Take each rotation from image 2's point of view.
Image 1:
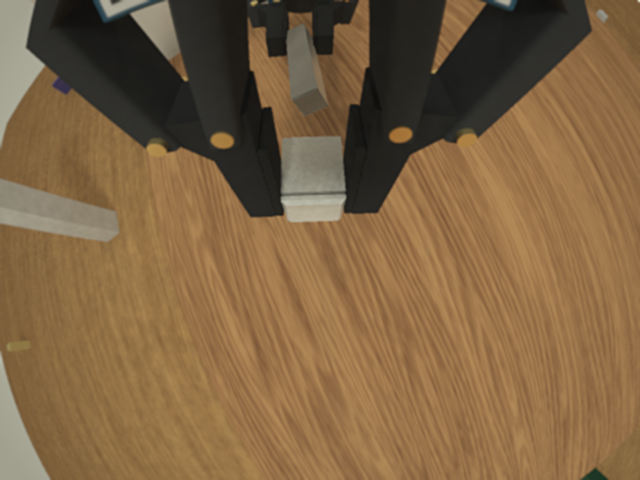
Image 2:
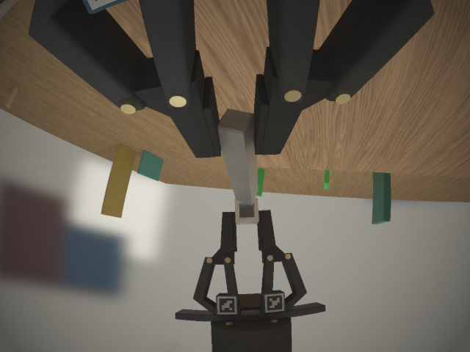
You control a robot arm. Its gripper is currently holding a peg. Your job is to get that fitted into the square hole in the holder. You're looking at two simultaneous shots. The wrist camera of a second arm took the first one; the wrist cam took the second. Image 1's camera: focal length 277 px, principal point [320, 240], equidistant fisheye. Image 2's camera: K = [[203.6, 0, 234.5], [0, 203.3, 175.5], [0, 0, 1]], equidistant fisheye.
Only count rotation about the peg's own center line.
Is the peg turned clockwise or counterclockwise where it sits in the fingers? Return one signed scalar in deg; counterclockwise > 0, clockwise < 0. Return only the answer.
-24

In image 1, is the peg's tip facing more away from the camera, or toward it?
toward

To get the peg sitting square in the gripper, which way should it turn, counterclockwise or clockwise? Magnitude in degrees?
counterclockwise, 24°
